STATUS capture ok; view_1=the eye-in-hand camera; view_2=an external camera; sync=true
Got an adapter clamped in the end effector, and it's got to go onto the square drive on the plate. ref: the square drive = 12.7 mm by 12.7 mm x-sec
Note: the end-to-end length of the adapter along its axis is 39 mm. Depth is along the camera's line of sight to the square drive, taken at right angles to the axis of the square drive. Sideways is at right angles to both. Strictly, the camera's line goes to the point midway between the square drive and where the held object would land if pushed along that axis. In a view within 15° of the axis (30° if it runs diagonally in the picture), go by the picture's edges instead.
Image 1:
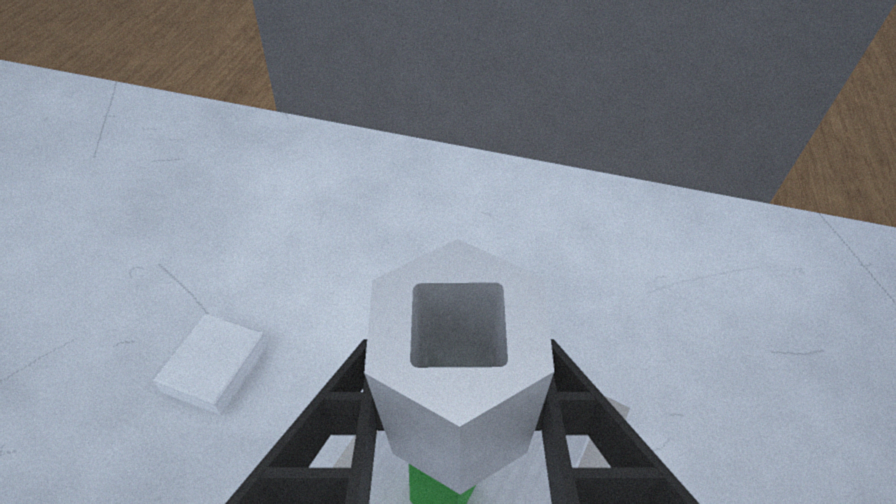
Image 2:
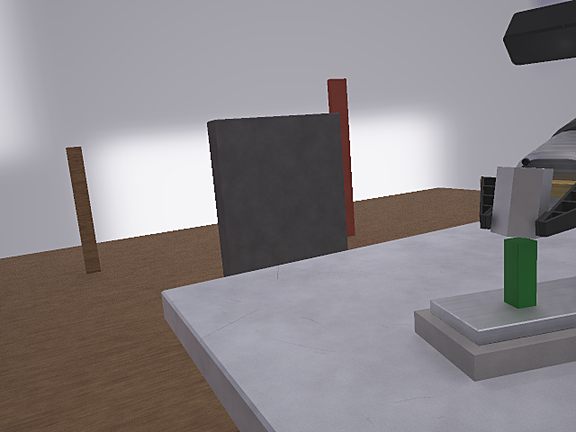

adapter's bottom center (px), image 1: (459, 415)
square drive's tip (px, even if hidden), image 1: (449, 422)
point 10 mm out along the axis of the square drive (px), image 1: (451, 399)
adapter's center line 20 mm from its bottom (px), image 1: (458, 375)
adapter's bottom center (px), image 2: (517, 234)
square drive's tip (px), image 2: (520, 240)
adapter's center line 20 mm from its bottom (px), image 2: (521, 200)
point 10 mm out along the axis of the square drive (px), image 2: (520, 223)
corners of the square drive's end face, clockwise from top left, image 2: (503, 239), (522, 236), (538, 240), (518, 243)
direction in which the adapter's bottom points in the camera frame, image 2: [-0.04, 0.99, 0.14]
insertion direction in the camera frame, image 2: [0.08, 0.98, 0.17]
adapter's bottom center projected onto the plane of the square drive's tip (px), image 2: (517, 239)
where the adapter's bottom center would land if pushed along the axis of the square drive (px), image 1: (458, 422)
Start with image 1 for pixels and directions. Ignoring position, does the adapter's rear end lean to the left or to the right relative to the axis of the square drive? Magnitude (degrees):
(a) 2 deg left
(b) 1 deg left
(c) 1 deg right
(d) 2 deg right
a
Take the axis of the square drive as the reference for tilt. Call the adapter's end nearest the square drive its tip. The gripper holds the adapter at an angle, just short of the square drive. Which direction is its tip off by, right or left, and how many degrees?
Right, 2 degrees
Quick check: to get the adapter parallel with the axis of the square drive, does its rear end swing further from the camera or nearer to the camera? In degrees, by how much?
further, 7 deg
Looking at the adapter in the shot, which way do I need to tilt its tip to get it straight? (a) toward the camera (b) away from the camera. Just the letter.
a
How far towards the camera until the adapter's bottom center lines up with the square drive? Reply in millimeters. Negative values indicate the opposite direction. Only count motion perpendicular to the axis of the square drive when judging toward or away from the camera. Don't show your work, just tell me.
0.2
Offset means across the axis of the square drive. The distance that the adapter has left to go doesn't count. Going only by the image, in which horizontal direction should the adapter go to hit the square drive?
Leftward
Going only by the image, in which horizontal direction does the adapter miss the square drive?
Rightward
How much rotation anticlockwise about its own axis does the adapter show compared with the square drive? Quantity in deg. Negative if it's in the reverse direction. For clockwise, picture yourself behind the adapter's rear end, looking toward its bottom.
29
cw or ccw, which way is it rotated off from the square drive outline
ccw
